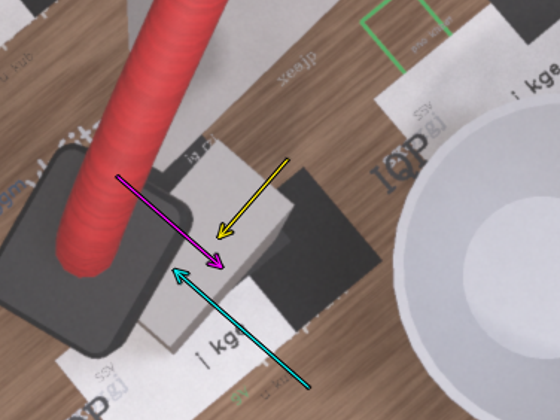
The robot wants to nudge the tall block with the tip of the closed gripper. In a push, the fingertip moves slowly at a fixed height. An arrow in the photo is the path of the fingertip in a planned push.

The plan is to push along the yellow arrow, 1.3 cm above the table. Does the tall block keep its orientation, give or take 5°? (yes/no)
yes
